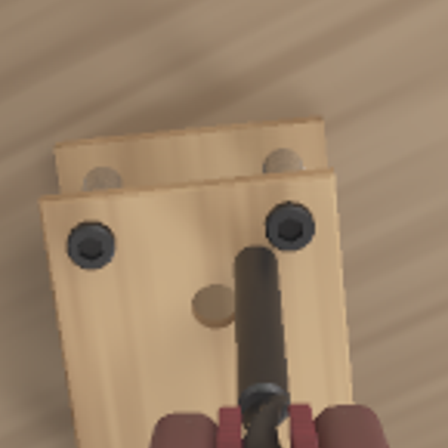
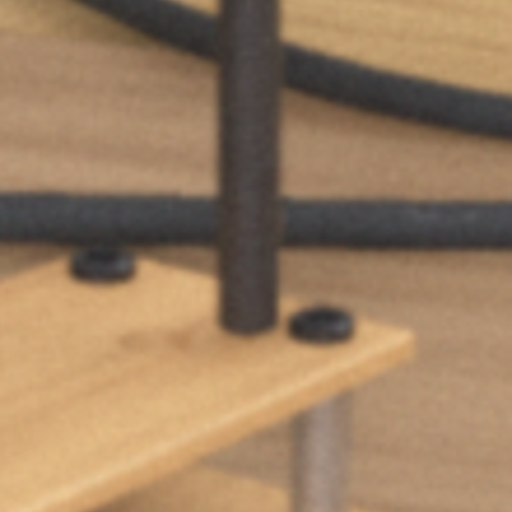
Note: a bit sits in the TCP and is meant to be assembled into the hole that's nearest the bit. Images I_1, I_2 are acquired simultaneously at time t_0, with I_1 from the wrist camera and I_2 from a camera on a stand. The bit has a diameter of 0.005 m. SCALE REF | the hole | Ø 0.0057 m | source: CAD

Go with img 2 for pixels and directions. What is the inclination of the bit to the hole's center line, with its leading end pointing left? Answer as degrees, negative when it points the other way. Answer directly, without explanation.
0
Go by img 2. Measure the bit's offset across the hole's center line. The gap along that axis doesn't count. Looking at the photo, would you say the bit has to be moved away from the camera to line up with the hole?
No
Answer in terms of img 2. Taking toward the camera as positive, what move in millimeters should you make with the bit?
1.0 mm
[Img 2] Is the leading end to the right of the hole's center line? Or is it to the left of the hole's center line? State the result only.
right
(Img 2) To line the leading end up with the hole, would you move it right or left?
left
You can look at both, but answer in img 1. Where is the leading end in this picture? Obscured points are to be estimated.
(255, 263)
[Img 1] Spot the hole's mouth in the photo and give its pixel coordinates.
(215, 306)
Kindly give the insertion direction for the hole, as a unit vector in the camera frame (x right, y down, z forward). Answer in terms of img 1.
[0.05, -0.36, 0.93]
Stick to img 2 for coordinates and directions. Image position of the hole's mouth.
(155, 340)
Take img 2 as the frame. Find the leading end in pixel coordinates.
(248, 328)
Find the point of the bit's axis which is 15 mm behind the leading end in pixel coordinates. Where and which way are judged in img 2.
(248, 161)
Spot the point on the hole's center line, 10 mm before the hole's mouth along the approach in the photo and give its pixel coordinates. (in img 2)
(154, 228)
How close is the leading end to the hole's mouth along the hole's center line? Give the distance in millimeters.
0.8 mm
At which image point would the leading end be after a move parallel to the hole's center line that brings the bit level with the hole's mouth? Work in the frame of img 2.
(248, 336)
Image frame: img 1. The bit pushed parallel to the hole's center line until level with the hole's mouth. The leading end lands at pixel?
(255, 260)
